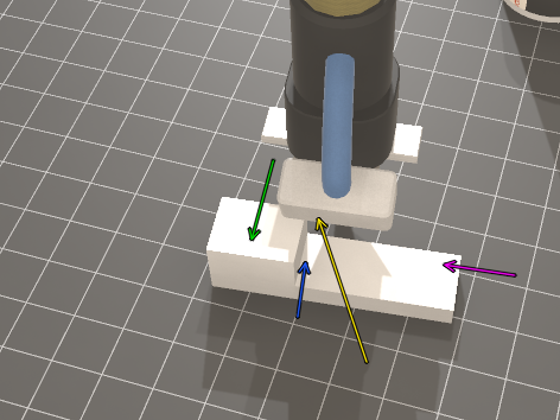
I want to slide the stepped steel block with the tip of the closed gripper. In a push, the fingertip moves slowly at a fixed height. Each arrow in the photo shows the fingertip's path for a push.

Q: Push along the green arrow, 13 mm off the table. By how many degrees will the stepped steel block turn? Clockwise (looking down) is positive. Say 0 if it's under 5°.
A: -11
